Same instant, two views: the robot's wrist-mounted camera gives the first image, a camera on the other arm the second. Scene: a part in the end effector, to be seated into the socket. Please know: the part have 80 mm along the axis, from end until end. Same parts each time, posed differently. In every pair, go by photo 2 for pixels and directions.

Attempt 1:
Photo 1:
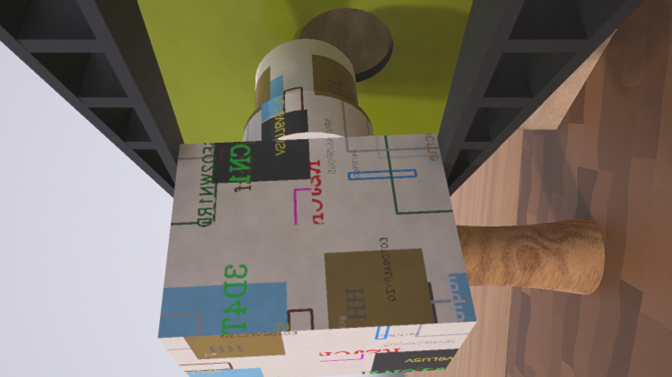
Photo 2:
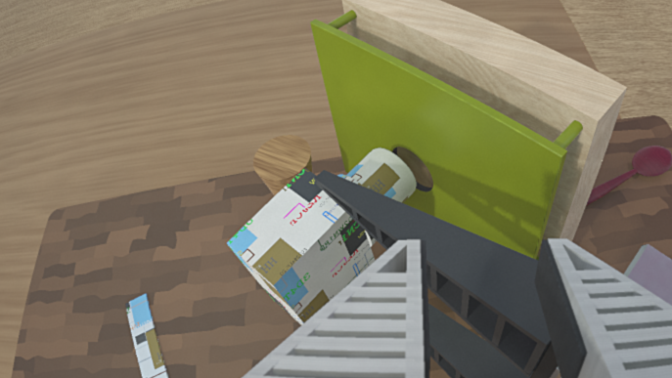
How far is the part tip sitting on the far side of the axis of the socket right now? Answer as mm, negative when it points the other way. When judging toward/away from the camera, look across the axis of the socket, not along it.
-9.8
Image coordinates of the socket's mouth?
(412, 169)
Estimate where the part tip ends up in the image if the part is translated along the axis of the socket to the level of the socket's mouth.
(411, 155)

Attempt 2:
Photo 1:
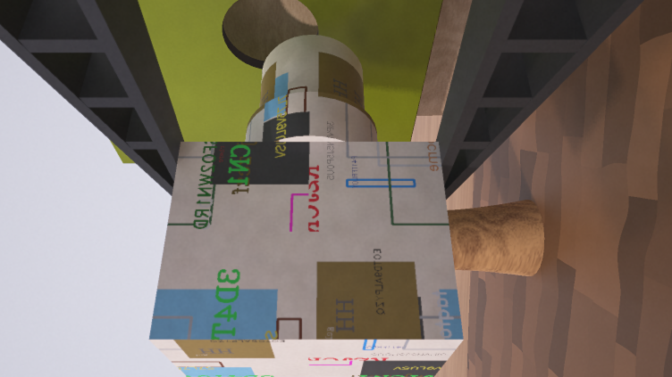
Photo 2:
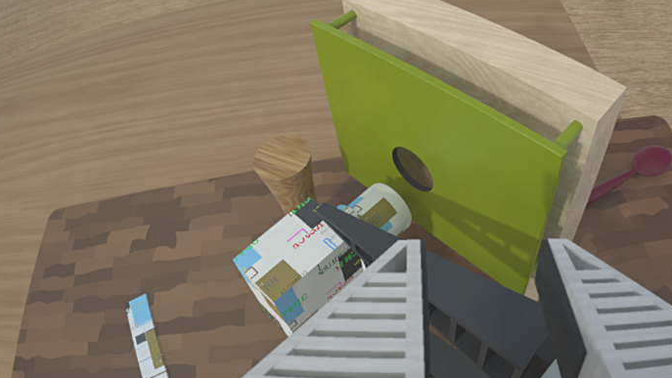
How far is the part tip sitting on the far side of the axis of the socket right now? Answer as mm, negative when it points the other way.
10.1
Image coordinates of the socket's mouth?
(412, 169)
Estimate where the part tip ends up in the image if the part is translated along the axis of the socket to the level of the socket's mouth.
(414, 184)

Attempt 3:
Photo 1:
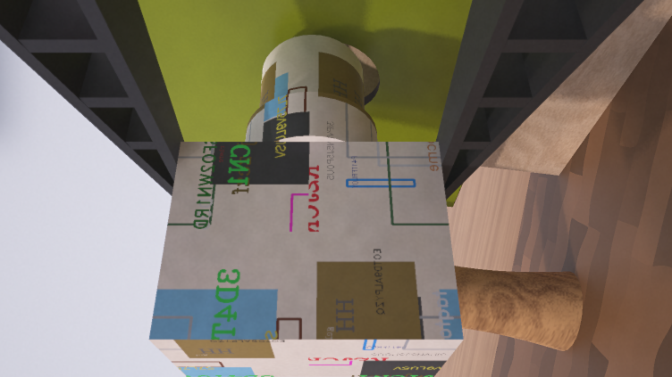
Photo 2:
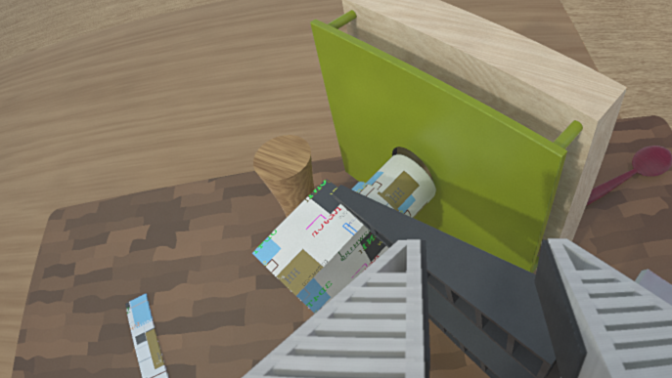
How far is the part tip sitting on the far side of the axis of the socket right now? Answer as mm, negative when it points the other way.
-7.2
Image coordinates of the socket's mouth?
(412, 169)
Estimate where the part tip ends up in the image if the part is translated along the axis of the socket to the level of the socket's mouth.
(420, 169)
